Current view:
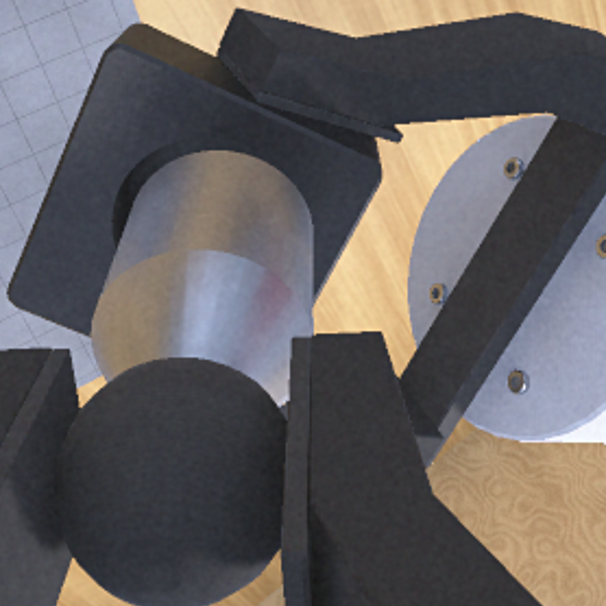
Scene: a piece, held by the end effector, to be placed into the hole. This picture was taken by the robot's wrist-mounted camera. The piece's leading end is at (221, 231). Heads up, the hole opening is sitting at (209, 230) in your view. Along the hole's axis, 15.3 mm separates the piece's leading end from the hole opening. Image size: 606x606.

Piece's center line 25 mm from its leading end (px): (202, 348)
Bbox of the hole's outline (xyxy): [111, 137, 306, 316]
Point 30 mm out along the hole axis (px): (182, 330)
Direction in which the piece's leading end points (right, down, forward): [-0.01, -0.47, 0.88]
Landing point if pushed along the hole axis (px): (231, 189)
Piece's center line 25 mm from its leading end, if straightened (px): (199, 326)
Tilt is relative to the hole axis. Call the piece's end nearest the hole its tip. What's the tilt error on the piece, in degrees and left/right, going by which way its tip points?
2° left
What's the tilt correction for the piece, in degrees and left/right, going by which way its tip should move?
2° right
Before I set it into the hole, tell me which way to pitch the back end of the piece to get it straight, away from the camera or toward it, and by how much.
Toward the camera by 6°
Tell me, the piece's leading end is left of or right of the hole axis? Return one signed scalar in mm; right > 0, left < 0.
2
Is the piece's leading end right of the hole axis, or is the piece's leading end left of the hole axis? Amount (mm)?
2 mm right
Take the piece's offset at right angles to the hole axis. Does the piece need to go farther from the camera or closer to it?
Farther from the camera, by 7 mm.
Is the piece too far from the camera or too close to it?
Too close to the camera, by 7 mm.
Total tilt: 6 deg
